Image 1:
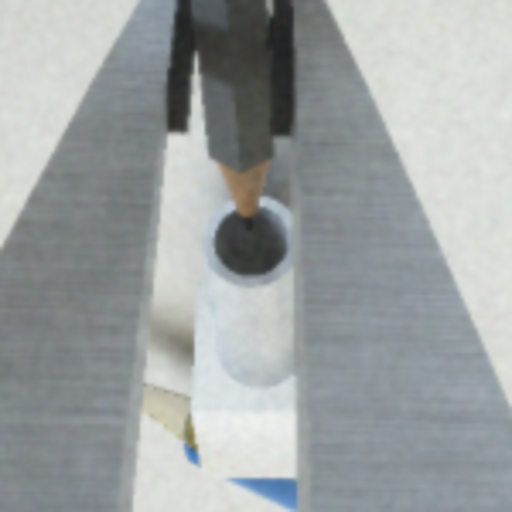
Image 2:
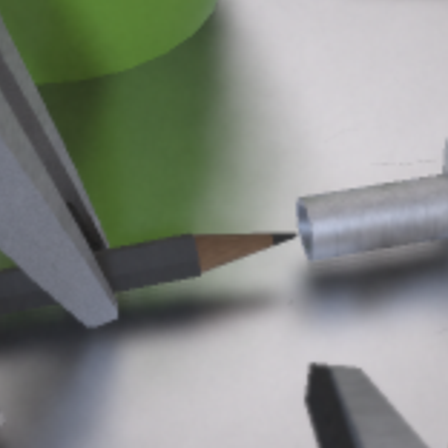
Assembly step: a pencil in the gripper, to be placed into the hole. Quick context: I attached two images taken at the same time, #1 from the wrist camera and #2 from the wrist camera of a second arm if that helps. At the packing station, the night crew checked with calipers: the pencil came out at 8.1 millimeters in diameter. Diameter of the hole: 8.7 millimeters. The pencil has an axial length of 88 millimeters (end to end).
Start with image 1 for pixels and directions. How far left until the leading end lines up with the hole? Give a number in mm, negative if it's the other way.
-0.2
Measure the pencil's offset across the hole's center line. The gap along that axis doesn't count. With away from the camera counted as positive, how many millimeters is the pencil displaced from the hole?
0.8 mm
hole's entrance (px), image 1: (251, 240)
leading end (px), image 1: (249, 227)
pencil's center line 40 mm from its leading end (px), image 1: (231, 10)
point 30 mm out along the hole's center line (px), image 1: (239, 96)
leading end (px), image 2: (296, 234)
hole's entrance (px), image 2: (304, 229)
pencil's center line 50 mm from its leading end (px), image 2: (12, 289)
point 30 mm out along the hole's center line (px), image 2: (133, 257)
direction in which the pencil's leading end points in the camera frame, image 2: [0.98, -0.19, 0.02]
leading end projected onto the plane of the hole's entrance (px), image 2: (305, 233)
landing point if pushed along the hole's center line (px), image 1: (249, 234)
